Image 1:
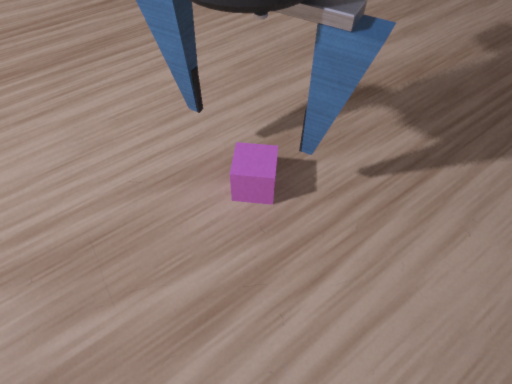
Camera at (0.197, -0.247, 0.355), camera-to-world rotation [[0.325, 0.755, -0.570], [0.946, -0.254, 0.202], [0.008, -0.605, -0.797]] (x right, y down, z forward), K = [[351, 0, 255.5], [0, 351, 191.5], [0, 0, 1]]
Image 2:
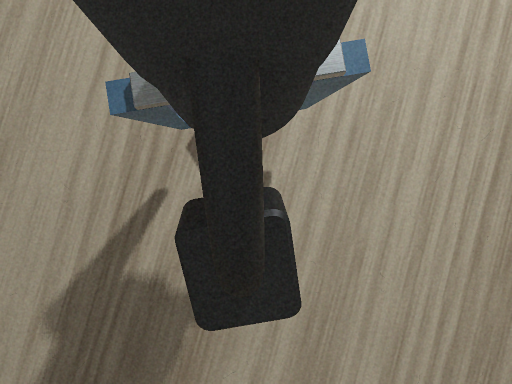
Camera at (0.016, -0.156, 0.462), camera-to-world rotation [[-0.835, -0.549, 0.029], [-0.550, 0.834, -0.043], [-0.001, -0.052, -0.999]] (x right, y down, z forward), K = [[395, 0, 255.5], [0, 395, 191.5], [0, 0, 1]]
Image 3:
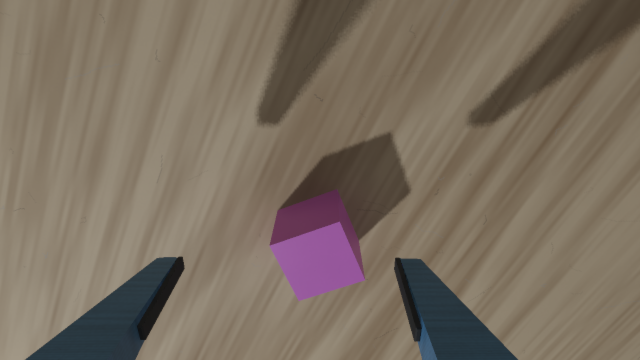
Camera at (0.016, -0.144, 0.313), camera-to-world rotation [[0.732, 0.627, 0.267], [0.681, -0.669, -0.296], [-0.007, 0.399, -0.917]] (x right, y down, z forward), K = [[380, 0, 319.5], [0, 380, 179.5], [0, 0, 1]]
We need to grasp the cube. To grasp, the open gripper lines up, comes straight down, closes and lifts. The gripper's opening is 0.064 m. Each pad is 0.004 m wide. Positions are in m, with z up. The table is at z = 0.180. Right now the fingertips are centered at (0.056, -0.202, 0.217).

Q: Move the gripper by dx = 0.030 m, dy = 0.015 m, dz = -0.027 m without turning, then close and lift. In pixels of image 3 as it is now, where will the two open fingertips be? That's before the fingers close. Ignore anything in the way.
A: (294, 240) and (464, 241)

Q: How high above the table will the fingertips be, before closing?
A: 0.011 m

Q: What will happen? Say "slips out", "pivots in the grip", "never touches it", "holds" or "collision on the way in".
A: collision on the way in
